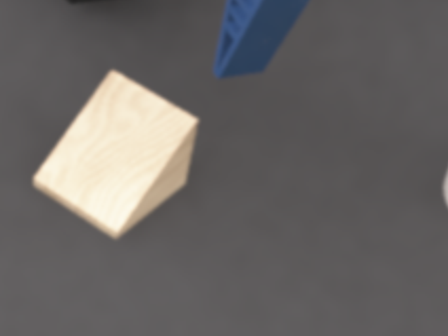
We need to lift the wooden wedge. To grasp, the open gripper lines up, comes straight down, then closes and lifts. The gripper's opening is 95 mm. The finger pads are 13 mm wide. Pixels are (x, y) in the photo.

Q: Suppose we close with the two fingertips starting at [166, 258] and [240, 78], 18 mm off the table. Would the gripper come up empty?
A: Yes.
